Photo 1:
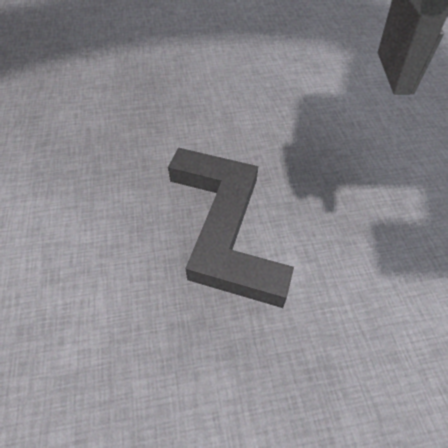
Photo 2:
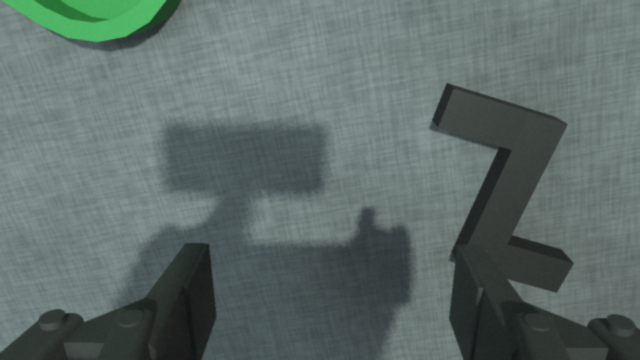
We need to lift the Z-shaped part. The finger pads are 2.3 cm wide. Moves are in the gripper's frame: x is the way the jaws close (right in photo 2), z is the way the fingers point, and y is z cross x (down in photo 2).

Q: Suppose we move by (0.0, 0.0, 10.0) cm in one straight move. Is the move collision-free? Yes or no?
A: Yes
